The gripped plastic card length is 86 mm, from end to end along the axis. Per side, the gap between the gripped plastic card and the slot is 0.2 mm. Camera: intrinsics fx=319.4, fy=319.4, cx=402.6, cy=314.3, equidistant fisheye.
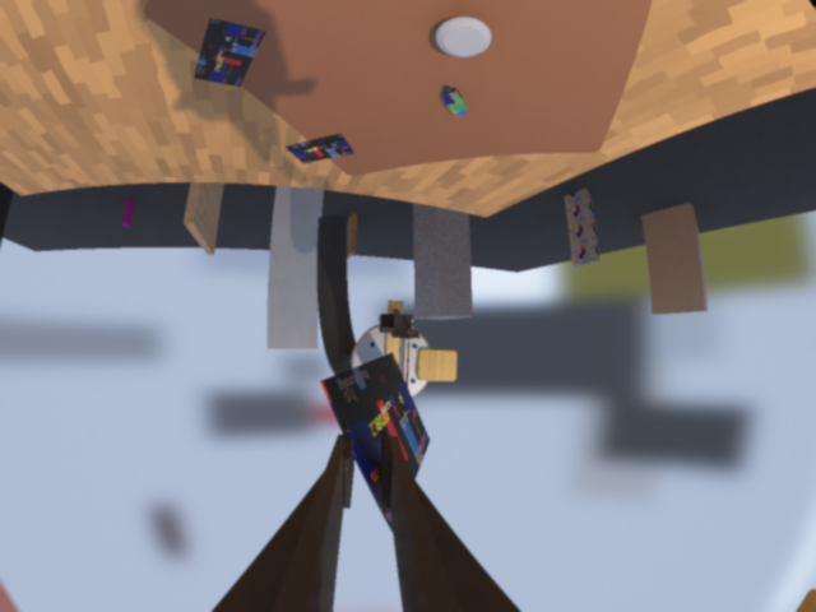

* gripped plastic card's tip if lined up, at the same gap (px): (409, 391)
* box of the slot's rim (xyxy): [403, 343, 409, 428]

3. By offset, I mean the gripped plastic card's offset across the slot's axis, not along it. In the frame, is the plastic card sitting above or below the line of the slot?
Below

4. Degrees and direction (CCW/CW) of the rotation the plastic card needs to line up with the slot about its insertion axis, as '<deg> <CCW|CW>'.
26 CW

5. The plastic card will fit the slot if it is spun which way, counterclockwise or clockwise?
clockwise
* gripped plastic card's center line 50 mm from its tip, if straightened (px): (426, 424)
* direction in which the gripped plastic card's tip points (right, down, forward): [0.21, 0.01, 0.98]
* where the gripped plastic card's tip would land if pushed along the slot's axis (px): (408, 392)

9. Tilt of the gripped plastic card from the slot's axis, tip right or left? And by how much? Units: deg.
right, 18°
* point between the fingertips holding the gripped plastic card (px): (367, 450)
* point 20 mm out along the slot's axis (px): (410, 394)
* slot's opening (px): (406, 387)

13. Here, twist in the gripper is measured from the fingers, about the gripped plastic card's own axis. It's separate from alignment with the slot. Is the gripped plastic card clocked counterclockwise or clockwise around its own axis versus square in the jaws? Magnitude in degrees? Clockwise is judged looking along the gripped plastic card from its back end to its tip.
counterclockwise, 26°
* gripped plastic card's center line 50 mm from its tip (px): (387, 426)
